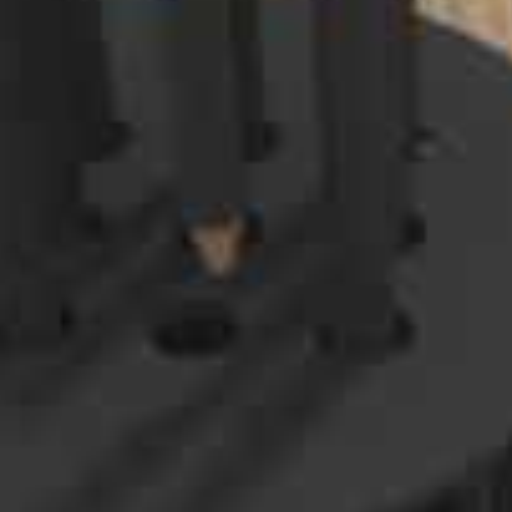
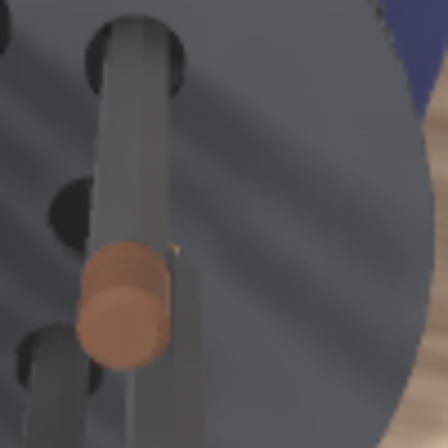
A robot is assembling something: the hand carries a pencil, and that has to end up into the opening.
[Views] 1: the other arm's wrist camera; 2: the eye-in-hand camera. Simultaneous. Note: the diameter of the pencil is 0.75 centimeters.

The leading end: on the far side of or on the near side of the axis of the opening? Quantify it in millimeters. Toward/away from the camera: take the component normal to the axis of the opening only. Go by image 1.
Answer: Near side, 7.8 mm

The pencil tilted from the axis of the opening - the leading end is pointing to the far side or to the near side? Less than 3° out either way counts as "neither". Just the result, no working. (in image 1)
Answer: neither
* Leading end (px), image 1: [221, 286]
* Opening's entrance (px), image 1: [195, 328]
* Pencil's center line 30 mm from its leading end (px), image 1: [197, 49]
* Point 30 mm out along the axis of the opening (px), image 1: [170, 106]
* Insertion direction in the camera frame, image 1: [0.02, 0.76, 0.65]
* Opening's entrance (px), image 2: [96, 221]
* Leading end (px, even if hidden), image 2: [164, 239]
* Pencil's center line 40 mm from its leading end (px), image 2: [164, 431]
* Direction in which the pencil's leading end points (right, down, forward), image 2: [0.00, -0.49, 0.87]
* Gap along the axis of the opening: 11.3 mm
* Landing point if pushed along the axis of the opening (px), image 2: [164, 196]
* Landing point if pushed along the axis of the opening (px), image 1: [229, 366]
